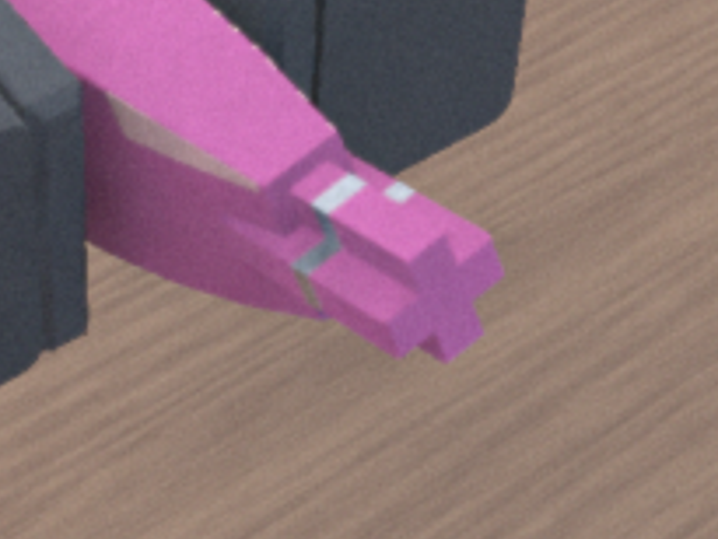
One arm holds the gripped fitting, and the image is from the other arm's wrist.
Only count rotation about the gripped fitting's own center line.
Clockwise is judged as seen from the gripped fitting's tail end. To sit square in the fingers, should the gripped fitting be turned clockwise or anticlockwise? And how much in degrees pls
Anticlockwise, 10.2 degrees

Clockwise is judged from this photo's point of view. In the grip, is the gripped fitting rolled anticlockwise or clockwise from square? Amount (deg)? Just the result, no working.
Anticlockwise, 10.2 degrees

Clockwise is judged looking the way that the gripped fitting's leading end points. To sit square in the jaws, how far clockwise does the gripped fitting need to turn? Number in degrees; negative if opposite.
-10.2

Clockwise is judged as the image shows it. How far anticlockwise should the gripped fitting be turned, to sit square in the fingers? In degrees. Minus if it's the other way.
-10.2
